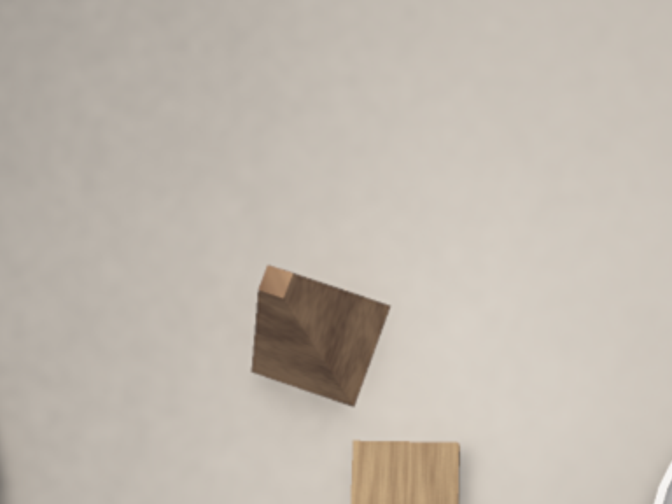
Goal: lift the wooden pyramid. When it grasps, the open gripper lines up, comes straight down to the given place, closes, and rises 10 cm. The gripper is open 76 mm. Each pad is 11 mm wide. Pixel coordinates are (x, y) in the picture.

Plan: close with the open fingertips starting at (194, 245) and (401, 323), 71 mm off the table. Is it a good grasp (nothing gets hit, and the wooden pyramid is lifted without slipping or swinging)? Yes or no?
Yes
